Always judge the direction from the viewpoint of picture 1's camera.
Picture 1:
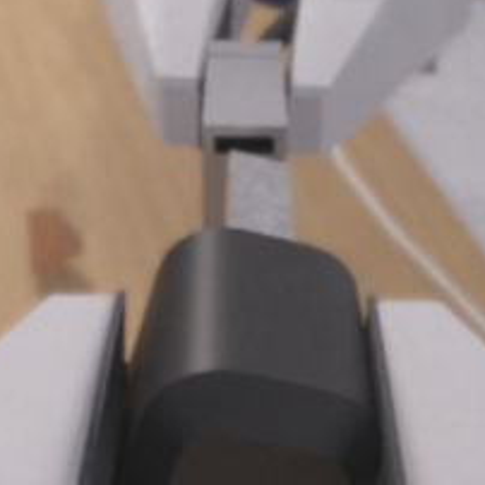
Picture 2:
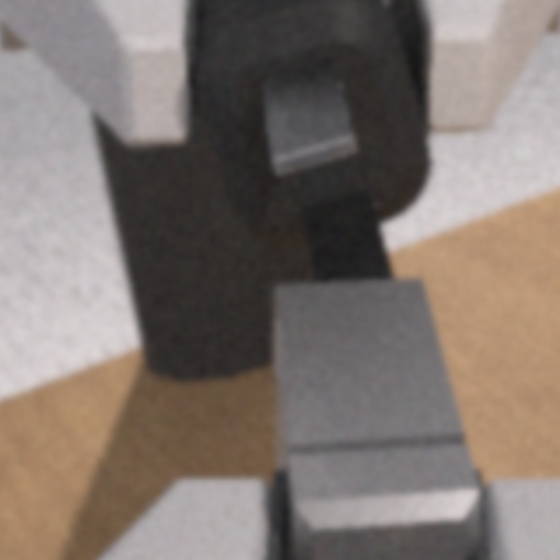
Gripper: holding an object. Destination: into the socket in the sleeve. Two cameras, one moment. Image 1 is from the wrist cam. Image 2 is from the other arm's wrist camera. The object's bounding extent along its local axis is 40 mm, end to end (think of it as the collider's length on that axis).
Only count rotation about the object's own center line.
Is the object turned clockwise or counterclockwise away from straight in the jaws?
Clockwise
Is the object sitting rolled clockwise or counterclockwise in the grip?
Clockwise
